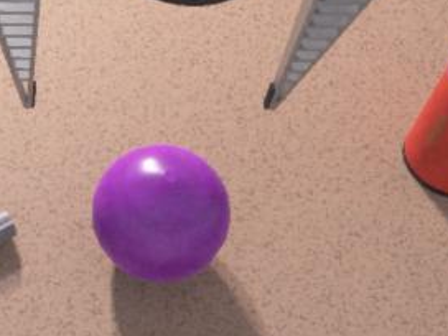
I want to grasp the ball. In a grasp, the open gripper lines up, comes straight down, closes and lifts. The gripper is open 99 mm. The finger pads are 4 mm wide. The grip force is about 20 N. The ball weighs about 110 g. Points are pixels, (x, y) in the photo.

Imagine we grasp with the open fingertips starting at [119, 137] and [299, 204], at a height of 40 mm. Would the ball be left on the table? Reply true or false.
true
